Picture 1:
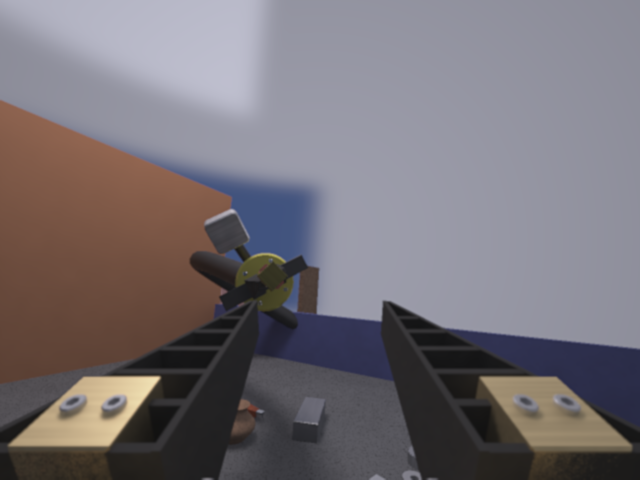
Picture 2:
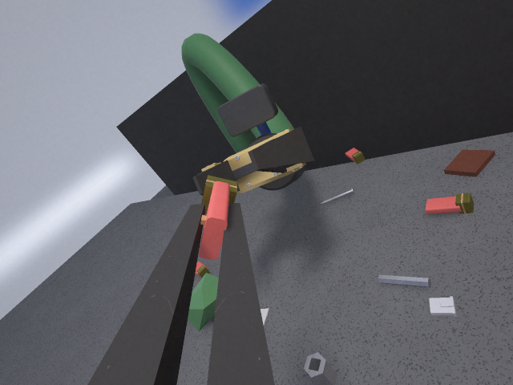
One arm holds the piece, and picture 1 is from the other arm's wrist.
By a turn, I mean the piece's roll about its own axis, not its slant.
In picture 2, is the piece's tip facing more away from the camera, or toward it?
Away
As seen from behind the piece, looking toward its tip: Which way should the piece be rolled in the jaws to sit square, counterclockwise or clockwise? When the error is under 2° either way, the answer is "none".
Counterclockwise
